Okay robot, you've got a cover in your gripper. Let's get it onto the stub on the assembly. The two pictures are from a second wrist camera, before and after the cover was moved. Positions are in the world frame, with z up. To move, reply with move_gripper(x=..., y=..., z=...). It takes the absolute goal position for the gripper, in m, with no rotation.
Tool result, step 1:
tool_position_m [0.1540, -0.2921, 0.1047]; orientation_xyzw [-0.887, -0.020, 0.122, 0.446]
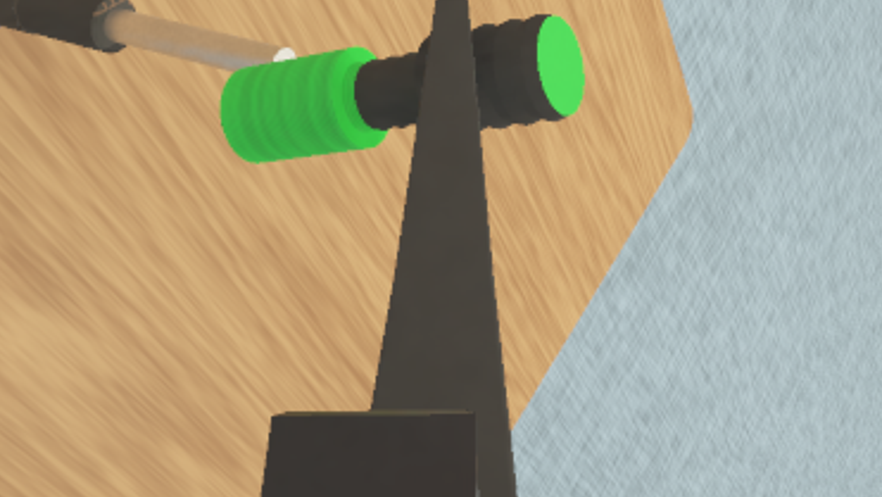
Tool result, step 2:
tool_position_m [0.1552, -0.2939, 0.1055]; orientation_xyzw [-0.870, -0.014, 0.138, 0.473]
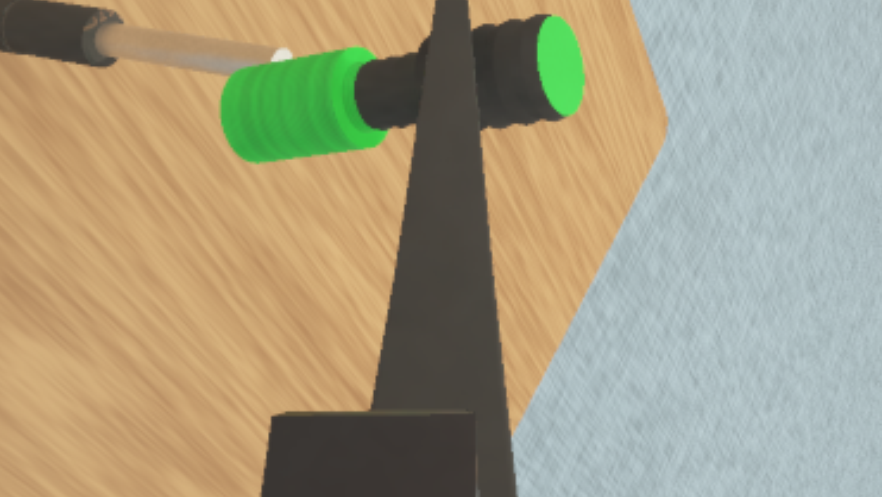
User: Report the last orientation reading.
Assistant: [-0.870, -0.014, 0.138, 0.473]
